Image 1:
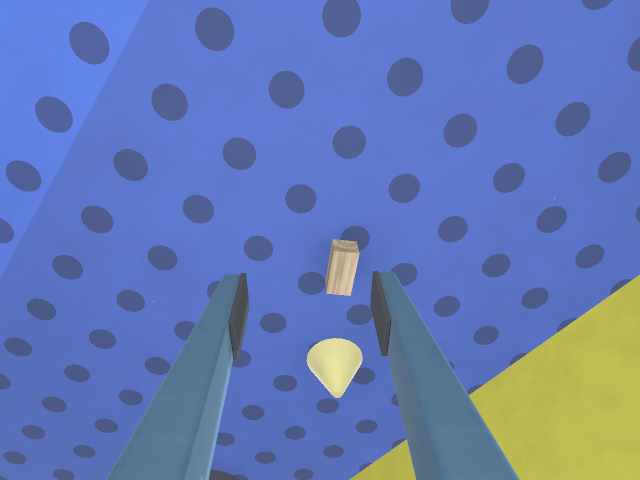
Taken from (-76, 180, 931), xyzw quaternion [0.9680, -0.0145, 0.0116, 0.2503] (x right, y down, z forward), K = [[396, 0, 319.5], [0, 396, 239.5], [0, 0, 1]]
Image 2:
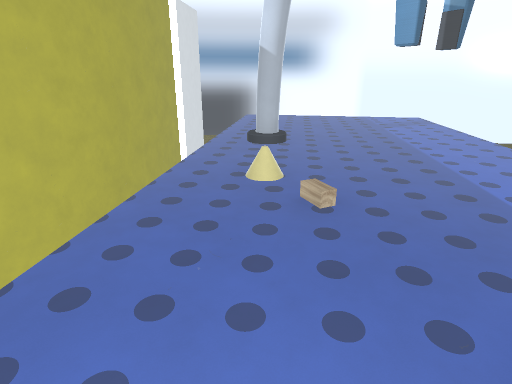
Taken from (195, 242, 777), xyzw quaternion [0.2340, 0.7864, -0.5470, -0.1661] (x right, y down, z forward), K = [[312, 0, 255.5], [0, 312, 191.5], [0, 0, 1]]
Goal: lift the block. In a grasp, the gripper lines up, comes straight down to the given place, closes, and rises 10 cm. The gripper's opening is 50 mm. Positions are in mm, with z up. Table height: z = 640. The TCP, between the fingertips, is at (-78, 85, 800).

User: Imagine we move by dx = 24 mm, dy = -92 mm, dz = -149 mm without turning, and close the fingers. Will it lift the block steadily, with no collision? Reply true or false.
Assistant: true
